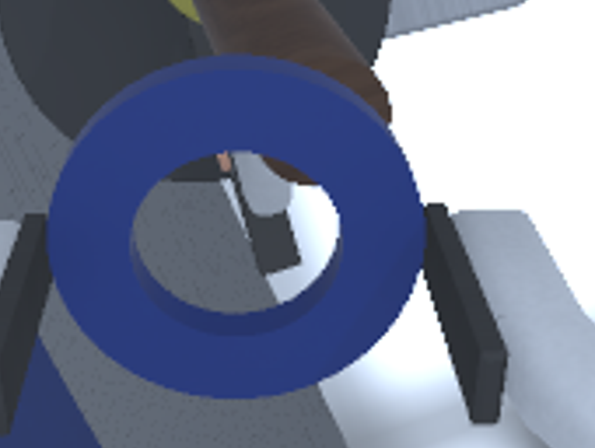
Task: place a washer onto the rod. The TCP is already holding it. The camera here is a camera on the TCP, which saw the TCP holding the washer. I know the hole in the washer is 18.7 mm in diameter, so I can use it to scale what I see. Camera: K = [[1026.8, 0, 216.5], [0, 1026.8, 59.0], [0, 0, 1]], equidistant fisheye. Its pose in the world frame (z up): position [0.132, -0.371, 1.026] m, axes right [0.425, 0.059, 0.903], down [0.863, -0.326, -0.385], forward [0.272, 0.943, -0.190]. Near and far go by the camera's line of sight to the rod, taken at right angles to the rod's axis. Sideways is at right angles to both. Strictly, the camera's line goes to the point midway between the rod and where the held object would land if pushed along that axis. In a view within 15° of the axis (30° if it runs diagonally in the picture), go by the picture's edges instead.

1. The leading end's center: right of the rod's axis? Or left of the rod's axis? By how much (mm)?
left, 11 mm
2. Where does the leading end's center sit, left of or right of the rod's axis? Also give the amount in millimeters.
left, 11 mm
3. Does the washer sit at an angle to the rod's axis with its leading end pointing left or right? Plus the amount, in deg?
right, 7.6°
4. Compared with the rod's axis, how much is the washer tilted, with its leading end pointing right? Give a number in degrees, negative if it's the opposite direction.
7.6
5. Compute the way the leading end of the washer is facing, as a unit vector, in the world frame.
[-0.02, 1.00, -0.05]
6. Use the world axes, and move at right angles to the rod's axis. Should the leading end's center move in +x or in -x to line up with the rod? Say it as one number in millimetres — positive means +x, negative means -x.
-4
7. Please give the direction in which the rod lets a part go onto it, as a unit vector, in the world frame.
[-0.15, 0.97, -0.18]
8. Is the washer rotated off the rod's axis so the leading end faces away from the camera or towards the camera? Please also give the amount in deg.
away, 7.2°
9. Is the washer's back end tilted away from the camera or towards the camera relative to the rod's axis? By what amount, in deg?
towards, 7.2°
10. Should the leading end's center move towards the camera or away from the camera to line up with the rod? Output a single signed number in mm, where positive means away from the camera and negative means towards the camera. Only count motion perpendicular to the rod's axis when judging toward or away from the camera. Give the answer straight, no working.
-4
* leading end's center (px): (236, 227)
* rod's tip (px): (324, 123)
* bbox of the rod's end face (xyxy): [254, 57, 391, 186]
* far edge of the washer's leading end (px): (300, 363)
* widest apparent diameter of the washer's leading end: 363 px
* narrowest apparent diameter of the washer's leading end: 318 px
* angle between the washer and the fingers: 0.0°
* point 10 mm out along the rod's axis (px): (354, 176)
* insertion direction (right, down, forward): [-0.17, -0.38, 0.91]
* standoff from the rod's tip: 3 mm
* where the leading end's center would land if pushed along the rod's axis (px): (230, 210)
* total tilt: 10.5°
